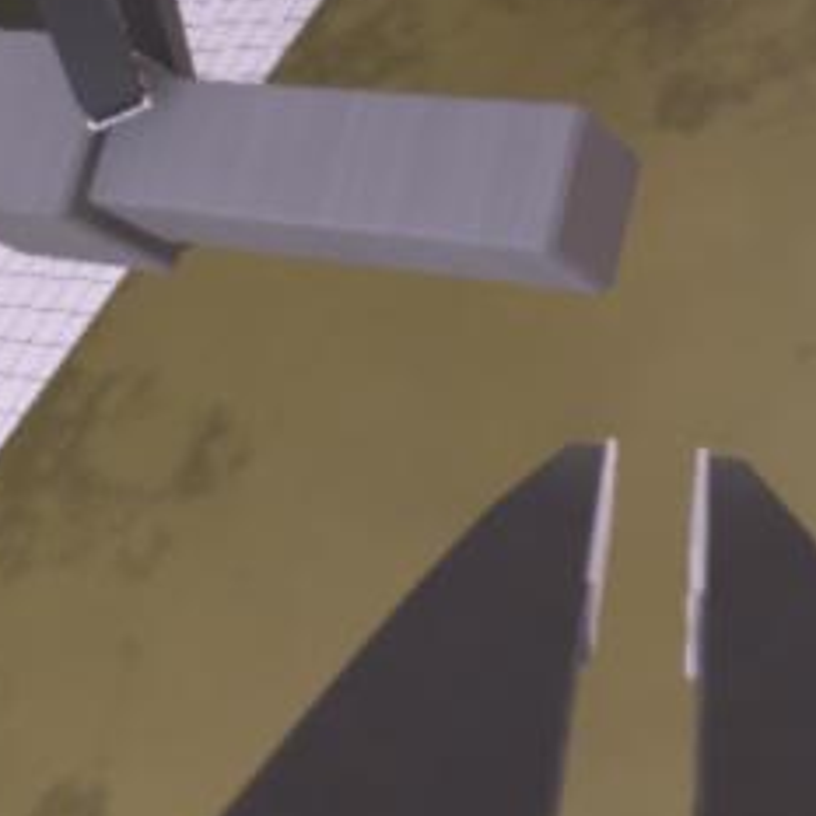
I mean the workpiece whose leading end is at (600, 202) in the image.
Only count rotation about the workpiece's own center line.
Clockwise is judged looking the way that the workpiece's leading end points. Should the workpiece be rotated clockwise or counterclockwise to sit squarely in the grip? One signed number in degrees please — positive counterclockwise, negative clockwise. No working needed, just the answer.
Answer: 15

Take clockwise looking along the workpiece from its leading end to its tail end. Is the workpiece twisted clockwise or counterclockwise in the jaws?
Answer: counterclockwise

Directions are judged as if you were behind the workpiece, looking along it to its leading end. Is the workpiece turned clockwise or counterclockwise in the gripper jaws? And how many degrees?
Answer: 15° clockwise
